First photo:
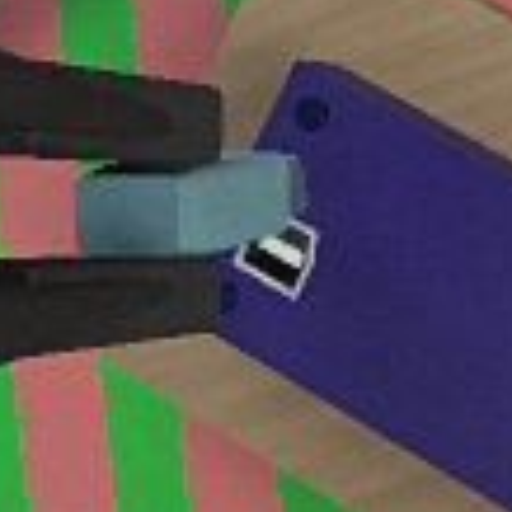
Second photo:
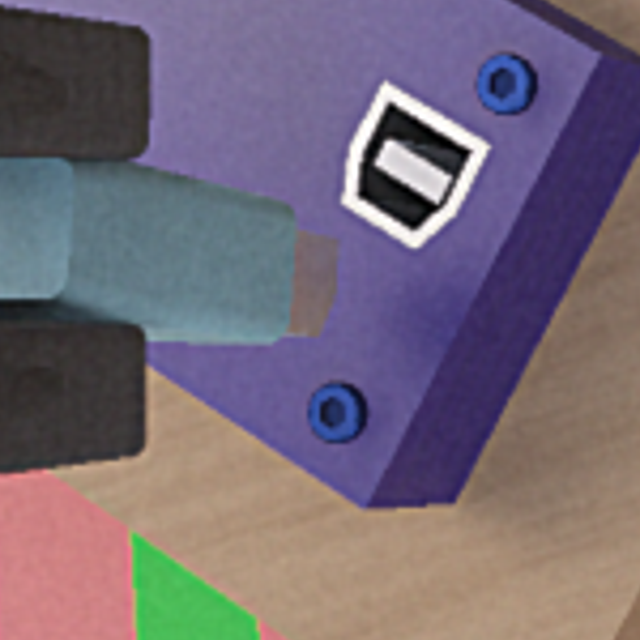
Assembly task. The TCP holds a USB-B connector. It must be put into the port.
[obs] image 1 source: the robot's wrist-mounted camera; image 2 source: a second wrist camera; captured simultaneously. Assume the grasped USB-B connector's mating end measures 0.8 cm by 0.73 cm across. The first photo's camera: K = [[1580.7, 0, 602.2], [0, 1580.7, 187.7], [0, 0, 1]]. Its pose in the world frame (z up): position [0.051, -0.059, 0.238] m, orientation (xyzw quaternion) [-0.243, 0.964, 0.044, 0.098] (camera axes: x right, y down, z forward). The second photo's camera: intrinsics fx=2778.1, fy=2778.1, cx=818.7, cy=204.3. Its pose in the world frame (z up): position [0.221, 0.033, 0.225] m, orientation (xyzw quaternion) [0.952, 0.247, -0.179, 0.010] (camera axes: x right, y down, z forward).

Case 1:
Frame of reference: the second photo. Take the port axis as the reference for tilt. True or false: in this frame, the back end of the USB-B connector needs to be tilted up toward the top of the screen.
False
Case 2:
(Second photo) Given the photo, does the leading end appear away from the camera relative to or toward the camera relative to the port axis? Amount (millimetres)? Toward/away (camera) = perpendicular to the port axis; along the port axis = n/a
3.3 mm away
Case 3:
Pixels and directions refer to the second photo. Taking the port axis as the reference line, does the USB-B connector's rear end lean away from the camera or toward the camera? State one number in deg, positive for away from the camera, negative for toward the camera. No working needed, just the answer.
-1
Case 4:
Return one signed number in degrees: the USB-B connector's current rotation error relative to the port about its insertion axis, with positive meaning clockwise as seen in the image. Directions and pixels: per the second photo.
-28
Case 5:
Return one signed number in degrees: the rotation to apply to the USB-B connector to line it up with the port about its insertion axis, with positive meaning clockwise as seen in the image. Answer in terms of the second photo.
28
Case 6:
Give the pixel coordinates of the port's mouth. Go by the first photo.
(279, 250)
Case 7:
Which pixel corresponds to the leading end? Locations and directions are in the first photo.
(278, 183)
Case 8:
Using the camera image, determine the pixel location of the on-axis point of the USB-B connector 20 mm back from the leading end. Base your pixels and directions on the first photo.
(205, 199)
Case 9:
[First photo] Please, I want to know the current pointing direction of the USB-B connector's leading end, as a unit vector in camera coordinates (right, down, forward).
[0.24, -0.09, 0.97]
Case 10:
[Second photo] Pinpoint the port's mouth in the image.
(407, 170)
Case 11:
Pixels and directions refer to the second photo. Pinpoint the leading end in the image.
(289, 288)
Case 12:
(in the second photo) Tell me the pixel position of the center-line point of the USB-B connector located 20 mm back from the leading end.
(142, 258)
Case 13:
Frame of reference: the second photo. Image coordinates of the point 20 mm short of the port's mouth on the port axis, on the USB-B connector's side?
(270, 147)
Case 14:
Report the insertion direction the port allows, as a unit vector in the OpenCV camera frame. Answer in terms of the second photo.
[0.35, 0.07, 0.94]
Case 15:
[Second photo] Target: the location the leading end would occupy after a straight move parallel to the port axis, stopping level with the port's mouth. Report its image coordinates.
(354, 293)
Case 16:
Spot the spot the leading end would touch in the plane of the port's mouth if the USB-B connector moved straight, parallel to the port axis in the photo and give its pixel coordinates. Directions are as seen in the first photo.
(307, 181)
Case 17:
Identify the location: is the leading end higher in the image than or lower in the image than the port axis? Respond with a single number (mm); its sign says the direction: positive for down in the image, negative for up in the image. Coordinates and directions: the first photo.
-8.9
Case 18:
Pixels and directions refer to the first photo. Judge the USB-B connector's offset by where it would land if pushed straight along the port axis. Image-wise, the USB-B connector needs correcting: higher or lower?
Lower
